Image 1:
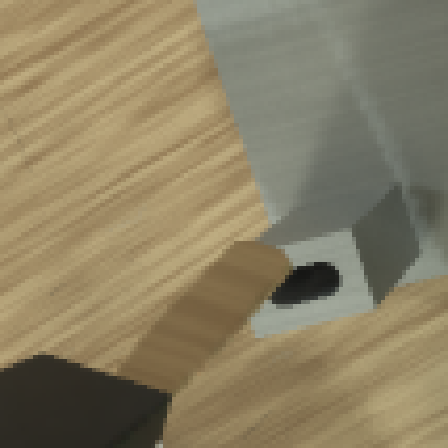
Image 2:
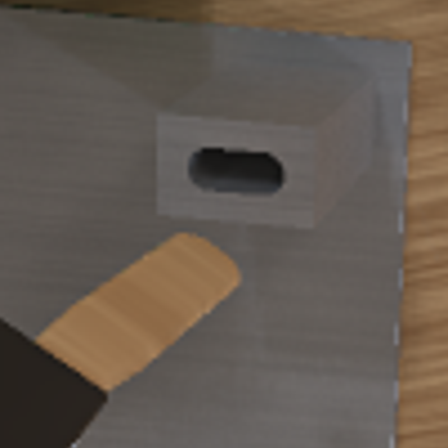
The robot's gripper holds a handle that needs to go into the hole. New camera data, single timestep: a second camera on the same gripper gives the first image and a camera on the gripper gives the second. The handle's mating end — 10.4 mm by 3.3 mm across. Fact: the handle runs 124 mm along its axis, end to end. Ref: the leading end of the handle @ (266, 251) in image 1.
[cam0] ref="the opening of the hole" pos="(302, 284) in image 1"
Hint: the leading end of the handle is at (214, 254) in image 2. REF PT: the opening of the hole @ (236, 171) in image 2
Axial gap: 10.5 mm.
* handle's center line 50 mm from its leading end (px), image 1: (160, 366)
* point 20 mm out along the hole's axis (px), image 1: (267, 318)
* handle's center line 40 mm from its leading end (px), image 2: (109, 336)
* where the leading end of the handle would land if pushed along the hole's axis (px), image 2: (236, 233)
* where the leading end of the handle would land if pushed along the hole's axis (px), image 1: (285, 235)

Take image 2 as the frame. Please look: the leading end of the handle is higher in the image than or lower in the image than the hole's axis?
lower

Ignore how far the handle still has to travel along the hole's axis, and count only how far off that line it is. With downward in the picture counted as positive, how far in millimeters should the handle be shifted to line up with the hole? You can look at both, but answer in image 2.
-8.7 mm

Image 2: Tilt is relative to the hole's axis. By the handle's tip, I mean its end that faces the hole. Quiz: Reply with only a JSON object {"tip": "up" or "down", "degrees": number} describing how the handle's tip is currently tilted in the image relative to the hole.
{"tip": "down", "degrees": 3}

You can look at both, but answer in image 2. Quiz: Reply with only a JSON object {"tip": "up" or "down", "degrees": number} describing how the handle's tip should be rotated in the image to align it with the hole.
{"tip": "up", "degrees": 3}

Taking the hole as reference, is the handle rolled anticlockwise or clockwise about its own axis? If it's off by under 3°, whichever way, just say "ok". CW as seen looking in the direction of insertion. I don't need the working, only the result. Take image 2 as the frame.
clockwise

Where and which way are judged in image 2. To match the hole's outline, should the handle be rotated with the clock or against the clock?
against
